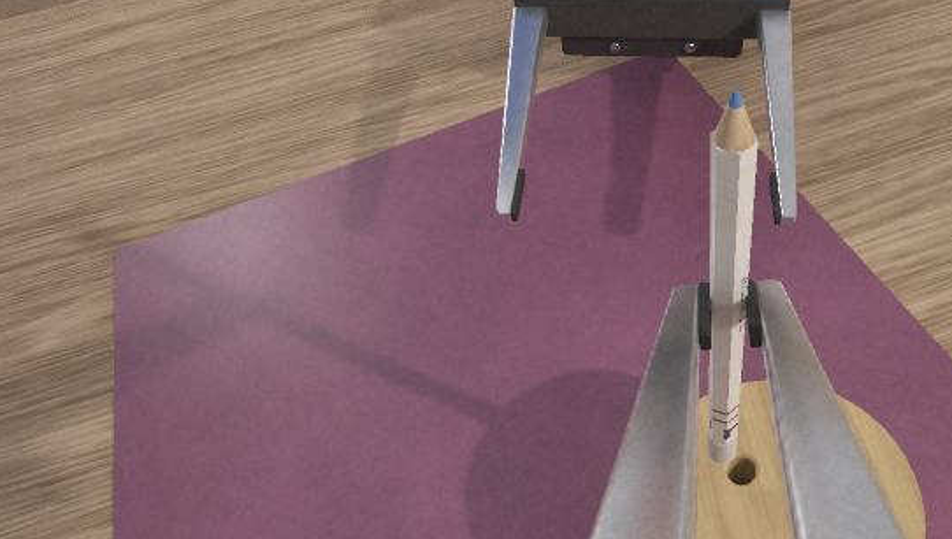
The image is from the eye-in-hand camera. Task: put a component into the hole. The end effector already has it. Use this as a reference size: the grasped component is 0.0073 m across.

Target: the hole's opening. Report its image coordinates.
(741,469)

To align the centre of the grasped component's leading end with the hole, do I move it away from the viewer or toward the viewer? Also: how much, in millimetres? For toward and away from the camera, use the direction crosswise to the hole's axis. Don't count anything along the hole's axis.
Toward, 1.7 mm

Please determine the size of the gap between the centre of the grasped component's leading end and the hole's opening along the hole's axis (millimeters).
7.0 mm

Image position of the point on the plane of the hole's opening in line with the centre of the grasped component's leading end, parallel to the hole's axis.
(723,464)

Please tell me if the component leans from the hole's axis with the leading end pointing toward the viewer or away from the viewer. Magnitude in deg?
Away, 3.9 degrees

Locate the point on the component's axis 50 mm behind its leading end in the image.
(725,355)

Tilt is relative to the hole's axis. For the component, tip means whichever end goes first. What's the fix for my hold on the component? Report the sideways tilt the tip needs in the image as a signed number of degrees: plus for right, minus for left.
3.2°

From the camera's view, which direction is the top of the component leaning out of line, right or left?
Right

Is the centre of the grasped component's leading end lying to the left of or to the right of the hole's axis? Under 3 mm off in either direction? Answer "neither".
Left

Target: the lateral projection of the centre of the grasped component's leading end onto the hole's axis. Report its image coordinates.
(740,457)

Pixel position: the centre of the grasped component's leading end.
(721,452)

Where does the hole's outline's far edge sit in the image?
(740,455)

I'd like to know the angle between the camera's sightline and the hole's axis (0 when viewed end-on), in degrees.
26.2 degrees
